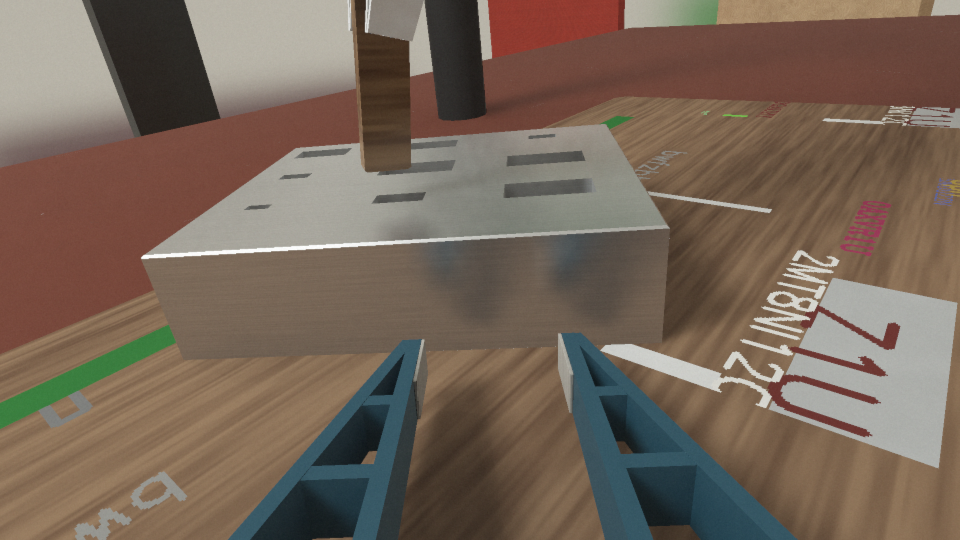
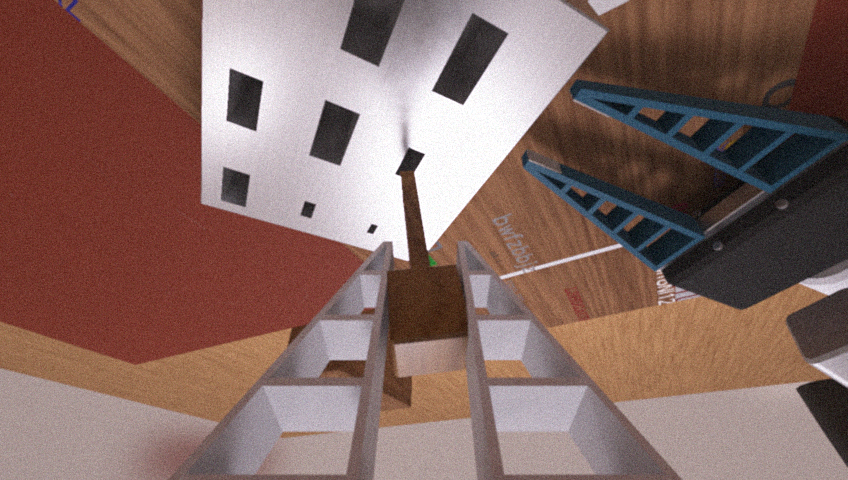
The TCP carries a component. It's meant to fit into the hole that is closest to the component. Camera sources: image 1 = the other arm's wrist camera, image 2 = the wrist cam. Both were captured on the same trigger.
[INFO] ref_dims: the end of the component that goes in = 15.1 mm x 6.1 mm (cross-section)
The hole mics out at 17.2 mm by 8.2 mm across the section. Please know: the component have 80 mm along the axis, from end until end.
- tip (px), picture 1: [386, 168]
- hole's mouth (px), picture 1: [399, 197]
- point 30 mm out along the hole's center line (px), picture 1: [383, 106]
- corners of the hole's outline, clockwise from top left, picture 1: [377, 195], [426, 192], [422, 200], [371, 203]
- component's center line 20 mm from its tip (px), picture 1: [383, 106]
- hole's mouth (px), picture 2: [409, 164]
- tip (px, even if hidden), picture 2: [407, 184]
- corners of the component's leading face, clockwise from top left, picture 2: [402, 172], [412, 171], [413, 196], [403, 196]
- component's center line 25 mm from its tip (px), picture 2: [413, 223]
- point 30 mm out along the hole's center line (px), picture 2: [407, 213]
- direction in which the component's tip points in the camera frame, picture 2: [-0.11, -0.70, 0.71]
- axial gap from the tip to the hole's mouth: 10.4 mm
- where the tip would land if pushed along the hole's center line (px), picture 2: [408, 168]
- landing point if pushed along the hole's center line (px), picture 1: [391, 198]

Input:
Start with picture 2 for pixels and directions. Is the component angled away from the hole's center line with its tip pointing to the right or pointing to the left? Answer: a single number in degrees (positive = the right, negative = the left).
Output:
-6

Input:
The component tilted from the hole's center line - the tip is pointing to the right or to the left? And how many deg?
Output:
left, 6°

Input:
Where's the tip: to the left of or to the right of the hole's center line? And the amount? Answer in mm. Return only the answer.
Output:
left, 0.4 mm

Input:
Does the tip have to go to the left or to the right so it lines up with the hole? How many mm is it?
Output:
right, 0.4 mm

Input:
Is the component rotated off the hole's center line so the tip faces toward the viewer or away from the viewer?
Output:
away

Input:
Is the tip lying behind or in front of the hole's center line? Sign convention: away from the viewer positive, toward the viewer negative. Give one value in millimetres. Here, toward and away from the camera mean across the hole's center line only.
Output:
2.5

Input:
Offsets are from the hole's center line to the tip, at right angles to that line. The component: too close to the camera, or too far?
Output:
Too far

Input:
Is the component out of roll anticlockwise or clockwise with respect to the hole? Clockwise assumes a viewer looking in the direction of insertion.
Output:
anticlockwise

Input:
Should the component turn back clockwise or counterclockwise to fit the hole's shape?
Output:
clockwise

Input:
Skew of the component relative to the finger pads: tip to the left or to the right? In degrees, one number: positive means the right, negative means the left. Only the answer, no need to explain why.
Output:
-7
